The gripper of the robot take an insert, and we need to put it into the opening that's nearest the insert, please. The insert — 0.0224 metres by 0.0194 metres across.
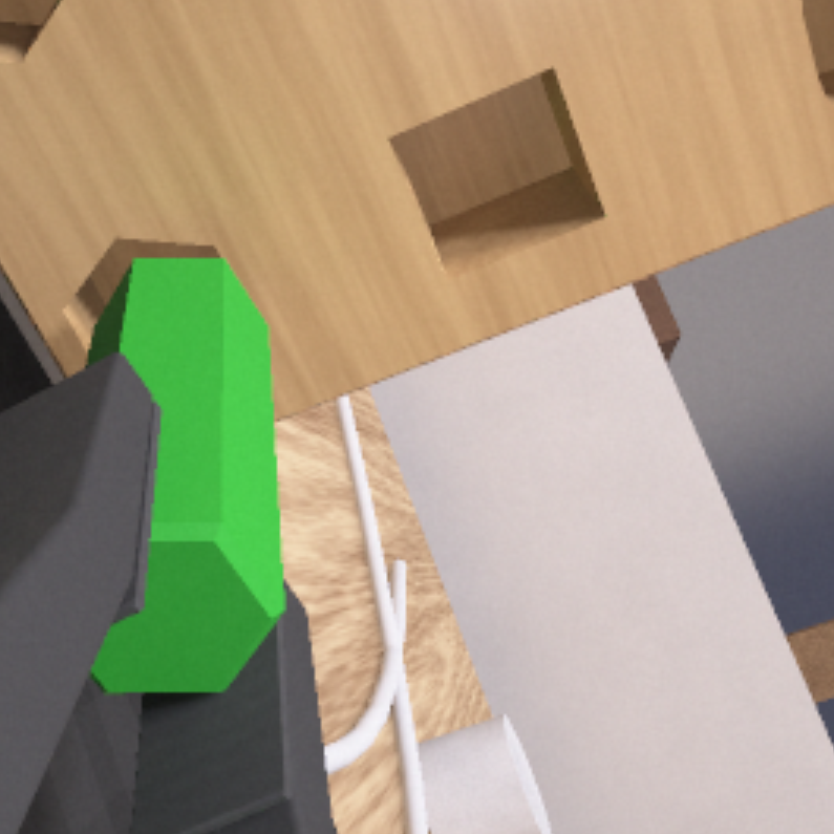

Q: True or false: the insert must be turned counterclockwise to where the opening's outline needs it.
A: False

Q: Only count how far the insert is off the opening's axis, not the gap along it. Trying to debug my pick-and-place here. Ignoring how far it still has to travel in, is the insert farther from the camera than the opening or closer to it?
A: Closer

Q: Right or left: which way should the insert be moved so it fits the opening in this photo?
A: left
